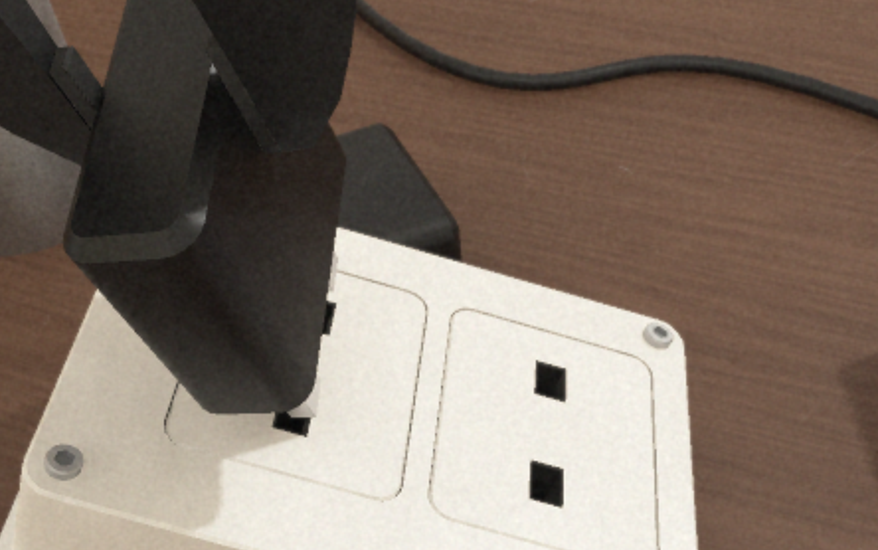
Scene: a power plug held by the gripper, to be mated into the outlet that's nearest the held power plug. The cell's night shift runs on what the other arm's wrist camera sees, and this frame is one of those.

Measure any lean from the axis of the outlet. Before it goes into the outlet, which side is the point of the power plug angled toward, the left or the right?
It's angled toward the right.

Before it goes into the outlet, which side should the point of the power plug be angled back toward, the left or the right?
It should be angled back toward the left.

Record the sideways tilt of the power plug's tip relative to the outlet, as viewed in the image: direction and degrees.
Right, 26.9°

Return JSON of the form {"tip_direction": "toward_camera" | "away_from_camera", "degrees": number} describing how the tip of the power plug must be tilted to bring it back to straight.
{"tip_direction": "toward_camera", "degrees": 20.9}

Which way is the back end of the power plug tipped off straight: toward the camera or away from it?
The back end is tipped toward the camera.
